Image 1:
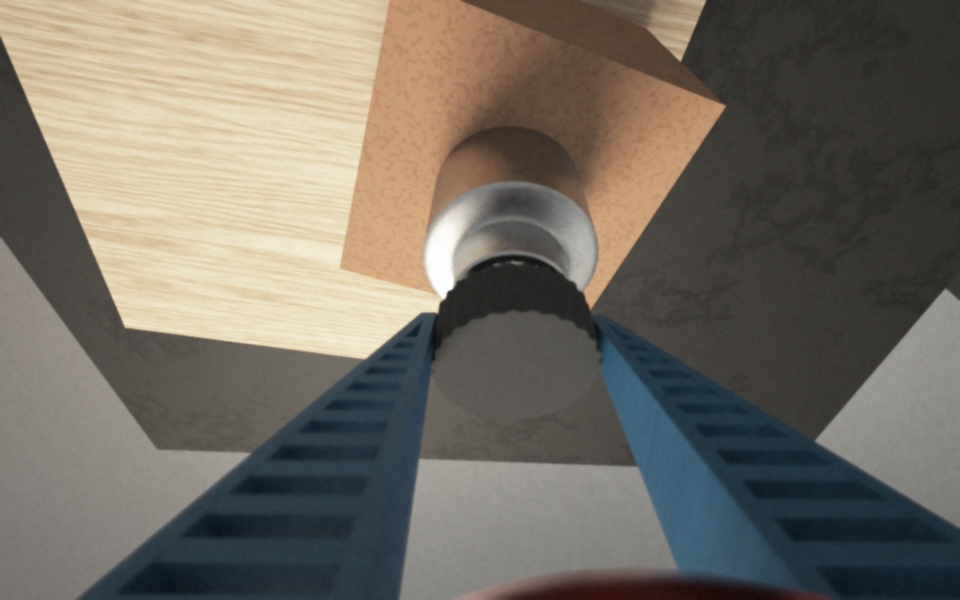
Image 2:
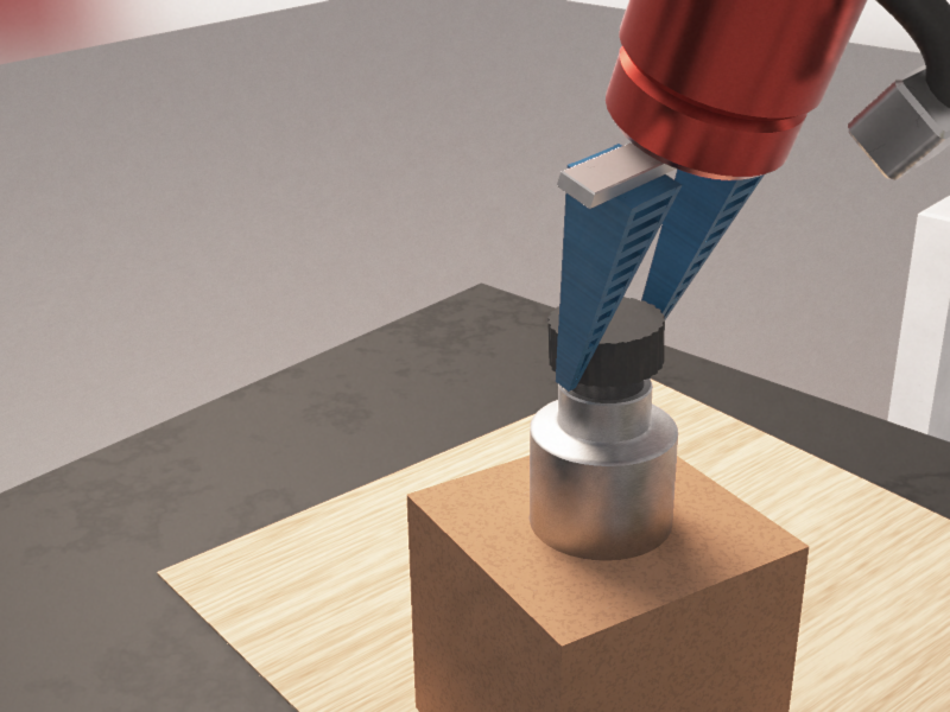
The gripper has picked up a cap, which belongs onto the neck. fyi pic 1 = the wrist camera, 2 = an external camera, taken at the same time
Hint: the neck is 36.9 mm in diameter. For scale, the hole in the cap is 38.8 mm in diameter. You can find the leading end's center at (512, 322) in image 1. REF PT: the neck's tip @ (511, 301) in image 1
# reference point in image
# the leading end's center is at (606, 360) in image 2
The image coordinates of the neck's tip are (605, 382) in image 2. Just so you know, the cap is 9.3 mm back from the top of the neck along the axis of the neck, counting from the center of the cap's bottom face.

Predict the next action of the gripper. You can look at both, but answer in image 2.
Swing the cap's tail end 2° to the right, pivoting on its leading end. Then guide it straight on.
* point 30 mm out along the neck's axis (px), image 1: (514, 378)
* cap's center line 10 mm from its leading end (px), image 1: (514, 348)
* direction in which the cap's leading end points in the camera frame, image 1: [0.00, -0.68, 0.74]
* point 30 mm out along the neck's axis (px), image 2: (608, 312)
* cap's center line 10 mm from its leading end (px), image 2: (606, 337)
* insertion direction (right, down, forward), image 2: [0.01, 0.90, 0.44]
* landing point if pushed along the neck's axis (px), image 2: (605, 382)
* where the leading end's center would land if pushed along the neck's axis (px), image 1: (511, 301)

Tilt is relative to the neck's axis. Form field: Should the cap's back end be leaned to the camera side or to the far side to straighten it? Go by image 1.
The back end should be leaned 2° to the camera side.
